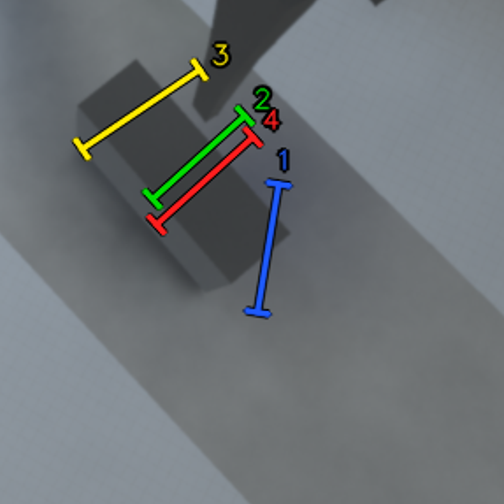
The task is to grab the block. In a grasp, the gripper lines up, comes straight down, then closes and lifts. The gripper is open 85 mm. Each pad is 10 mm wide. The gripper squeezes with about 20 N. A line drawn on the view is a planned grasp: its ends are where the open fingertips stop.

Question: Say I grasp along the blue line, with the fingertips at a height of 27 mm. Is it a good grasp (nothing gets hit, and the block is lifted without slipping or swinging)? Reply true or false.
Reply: false
